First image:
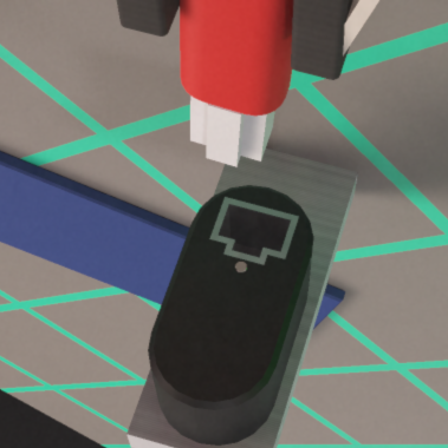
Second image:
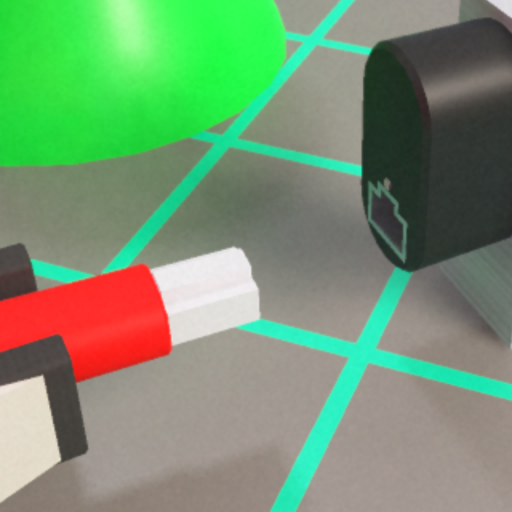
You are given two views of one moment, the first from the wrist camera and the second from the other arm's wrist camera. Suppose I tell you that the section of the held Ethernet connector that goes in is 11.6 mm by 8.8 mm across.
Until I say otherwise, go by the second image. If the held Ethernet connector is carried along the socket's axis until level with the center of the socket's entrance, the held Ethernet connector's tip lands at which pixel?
(397, 233)

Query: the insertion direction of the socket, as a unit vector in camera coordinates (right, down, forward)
[0.86, -0.24, 0.45]

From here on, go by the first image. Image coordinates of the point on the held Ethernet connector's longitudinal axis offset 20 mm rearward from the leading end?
(237, 58)

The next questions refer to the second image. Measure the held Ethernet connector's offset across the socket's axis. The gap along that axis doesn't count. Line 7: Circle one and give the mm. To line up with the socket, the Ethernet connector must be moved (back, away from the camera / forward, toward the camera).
Back, away from the camera, 2.8 mm

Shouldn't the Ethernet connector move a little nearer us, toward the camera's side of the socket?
No

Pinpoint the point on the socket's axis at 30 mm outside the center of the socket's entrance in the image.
(231, 271)

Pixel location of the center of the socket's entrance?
(387, 221)

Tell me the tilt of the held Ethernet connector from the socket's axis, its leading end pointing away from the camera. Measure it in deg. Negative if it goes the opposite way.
-3

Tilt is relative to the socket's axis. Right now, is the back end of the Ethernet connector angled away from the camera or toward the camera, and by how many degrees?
Away from the camera, 3 degrees

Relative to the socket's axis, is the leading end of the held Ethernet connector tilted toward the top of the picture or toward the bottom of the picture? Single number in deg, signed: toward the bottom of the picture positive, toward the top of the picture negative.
2

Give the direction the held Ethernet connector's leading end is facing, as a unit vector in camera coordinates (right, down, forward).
[0.89, -0.21, 0.41]

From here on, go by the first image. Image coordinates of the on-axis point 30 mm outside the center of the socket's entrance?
(254, 135)

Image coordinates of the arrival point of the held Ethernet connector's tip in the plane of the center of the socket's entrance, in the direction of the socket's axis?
(234, 222)

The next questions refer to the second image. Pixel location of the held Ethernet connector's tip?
(247, 282)

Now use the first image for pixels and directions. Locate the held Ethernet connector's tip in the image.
(231, 134)

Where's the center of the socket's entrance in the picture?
(254, 227)

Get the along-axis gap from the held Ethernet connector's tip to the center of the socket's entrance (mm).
28.6

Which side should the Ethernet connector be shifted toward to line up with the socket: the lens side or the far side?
the lens side
